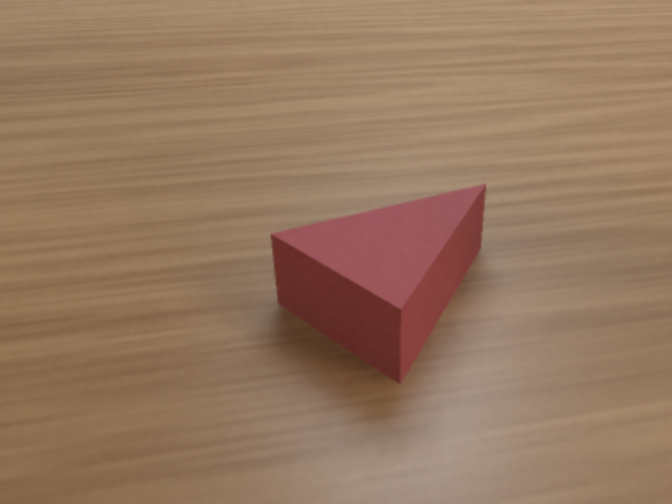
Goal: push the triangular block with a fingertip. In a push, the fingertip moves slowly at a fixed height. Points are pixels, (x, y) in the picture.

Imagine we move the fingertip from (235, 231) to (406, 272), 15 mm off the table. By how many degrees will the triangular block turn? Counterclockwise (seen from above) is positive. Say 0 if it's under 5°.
41
